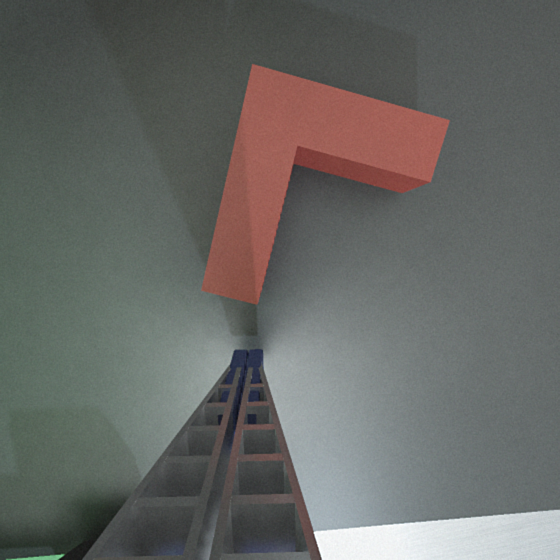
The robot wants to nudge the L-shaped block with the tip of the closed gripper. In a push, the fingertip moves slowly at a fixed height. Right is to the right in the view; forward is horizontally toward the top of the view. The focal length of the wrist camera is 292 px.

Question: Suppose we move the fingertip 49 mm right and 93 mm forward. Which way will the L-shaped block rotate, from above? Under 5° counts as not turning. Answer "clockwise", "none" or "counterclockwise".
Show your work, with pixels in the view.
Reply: The push goes from [249, 364] to [373, 132].
In the view, it goes mostly up.
The center of mass is at [297, 176].
The push's line passes right of the center of mass.
Pushing up, right of the center of mass, turns it counterclockwise.
Answer: counterclockwise

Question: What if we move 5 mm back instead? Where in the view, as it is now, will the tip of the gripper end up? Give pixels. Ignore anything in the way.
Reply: [249, 374]
